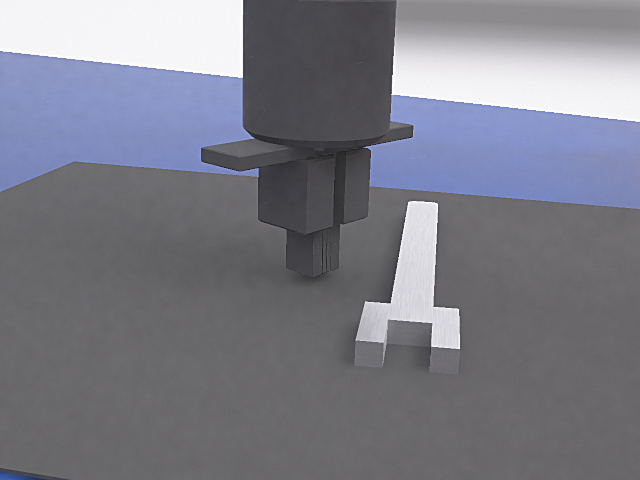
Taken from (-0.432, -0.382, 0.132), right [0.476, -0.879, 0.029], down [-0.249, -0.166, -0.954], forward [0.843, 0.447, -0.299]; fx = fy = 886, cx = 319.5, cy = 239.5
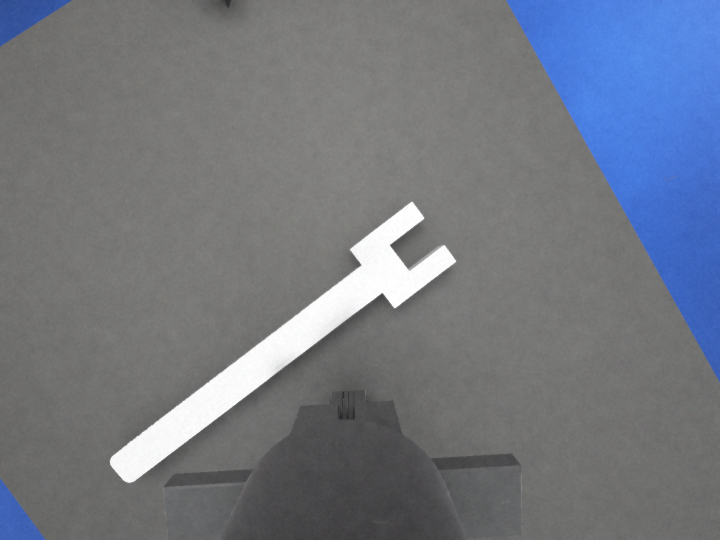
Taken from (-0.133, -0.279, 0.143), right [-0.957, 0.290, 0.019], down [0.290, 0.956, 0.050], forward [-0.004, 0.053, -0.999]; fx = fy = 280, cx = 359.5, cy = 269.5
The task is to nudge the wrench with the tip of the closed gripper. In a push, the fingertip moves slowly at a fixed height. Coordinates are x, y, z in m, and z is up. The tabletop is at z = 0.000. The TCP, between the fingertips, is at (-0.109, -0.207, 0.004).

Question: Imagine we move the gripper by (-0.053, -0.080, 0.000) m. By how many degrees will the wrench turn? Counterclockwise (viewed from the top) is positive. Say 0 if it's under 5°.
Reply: 20

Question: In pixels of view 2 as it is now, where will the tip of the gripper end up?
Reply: (405, 224)

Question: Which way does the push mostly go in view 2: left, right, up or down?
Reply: up

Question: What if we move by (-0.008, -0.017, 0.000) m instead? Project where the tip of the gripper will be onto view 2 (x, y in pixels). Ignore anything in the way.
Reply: (354, 371)
